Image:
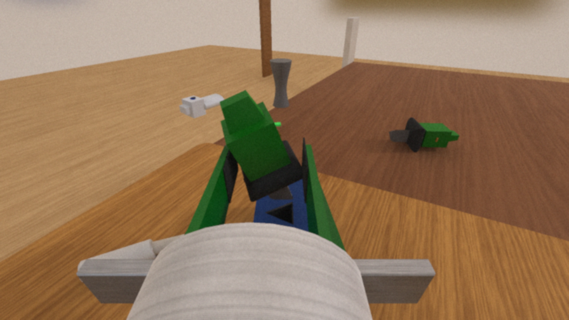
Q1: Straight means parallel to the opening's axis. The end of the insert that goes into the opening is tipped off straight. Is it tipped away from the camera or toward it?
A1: away
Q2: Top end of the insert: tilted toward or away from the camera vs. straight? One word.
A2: toward
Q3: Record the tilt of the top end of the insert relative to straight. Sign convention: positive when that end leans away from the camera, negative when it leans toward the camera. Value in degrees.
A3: -15°
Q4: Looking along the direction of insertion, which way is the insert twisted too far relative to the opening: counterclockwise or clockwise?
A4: counterclockwise
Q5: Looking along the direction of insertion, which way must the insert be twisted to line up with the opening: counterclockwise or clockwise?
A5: clockwise
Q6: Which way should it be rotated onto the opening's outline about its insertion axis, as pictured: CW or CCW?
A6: CW
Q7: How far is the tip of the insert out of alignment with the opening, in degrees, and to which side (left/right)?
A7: 17 degrees, right
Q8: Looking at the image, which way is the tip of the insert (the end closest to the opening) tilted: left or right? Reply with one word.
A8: right
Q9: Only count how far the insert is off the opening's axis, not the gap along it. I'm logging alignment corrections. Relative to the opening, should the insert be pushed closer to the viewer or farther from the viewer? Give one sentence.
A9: It should be pushed closer to the viewer.
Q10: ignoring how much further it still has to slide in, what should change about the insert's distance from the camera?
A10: make it closer
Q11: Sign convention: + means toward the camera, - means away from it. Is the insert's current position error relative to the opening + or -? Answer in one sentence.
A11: The error is -.
